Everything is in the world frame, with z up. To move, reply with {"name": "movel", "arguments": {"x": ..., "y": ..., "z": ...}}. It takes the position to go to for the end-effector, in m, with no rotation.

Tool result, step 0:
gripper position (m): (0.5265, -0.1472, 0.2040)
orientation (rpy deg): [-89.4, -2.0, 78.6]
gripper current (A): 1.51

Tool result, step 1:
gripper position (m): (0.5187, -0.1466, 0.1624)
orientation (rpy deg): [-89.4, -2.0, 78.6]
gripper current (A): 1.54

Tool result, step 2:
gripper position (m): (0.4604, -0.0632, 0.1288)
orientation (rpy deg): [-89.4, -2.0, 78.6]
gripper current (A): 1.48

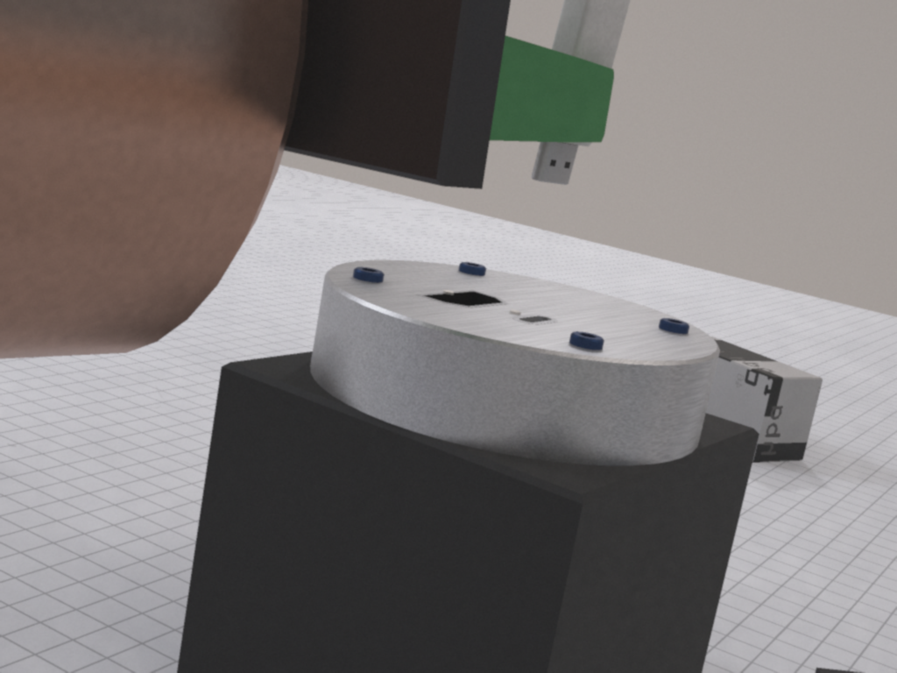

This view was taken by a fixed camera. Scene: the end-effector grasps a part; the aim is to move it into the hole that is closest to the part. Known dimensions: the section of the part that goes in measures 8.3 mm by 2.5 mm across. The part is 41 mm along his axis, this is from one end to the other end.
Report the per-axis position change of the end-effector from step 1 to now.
(-0.0583, 0.0834, -0.0336)
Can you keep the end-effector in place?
{"name": "movel", "arguments": {"x": 0.4604, "y": -0.0632, "z": 0.1288}}
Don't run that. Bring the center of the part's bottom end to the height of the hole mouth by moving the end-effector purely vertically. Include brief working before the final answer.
Now at (0.4604, -0.0632, 0.1288)
Move by (0.0000, 0.0000, -0.0239)
x: 0.4604 + 0.0000 = 0.4604
y: -0.0632 + 0.0000 = -0.0632
z: 0.1288 - 0.0239 = 0.1049
Answer: {"name": "movel", "arguments": {"x": 0.4604, "y": -0.0632, "z": 0.1049}}
